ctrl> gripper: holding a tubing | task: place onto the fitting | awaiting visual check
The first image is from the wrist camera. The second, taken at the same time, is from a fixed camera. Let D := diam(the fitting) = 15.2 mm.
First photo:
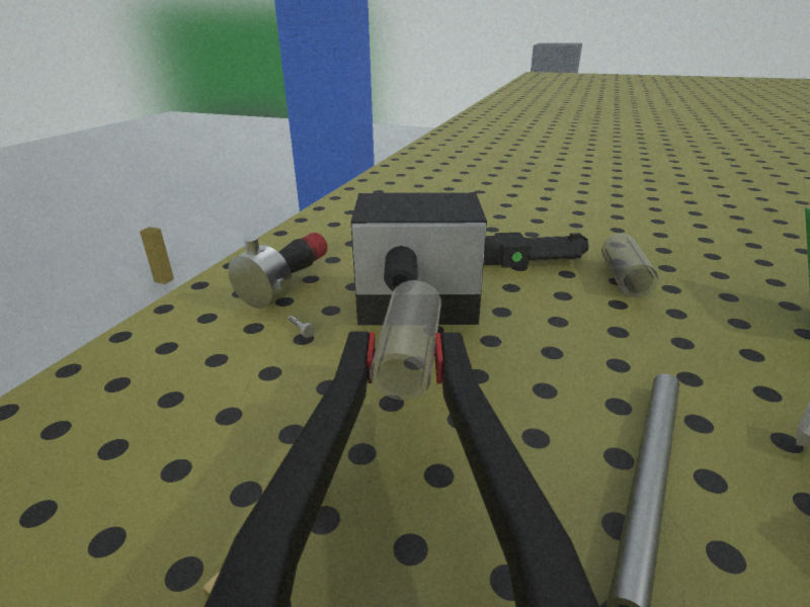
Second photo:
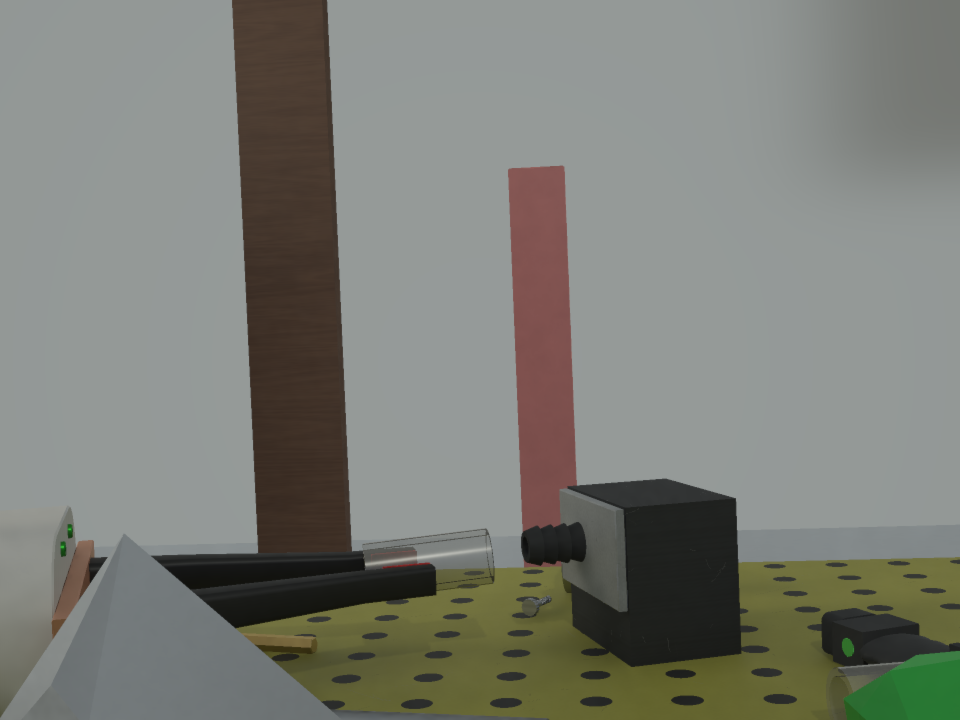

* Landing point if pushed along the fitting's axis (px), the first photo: (415, 283)
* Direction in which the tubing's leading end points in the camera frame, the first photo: [0.14, -0.55, 0.83]

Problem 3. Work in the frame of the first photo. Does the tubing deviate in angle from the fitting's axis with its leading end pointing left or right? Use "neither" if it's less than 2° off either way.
Right
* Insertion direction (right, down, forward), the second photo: [0.97, -0.05, 0.26]
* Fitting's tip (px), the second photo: (525, 546)

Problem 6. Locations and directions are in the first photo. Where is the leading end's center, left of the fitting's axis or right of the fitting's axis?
Right

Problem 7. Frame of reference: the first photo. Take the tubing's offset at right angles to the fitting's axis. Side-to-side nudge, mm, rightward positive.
-6 mm
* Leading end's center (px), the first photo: (416, 301)
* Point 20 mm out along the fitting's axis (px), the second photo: (474, 551)
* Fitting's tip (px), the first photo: (400, 281)
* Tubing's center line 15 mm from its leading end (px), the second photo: (449, 560)
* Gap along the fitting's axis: 16 mm

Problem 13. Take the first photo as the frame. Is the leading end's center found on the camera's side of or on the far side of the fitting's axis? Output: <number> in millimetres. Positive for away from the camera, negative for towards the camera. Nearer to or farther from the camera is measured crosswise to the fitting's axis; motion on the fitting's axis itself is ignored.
1

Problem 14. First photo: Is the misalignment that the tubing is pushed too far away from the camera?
Yes
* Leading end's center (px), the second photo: (490, 555)
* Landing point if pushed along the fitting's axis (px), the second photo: (530, 552)

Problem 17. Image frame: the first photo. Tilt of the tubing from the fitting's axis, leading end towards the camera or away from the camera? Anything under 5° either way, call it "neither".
neither
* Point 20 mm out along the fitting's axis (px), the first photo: (399, 305)

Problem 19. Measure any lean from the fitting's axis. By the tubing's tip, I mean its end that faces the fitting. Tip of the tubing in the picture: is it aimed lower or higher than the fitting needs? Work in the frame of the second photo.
higher

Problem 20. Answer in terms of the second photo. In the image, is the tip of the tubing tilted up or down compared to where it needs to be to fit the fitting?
up
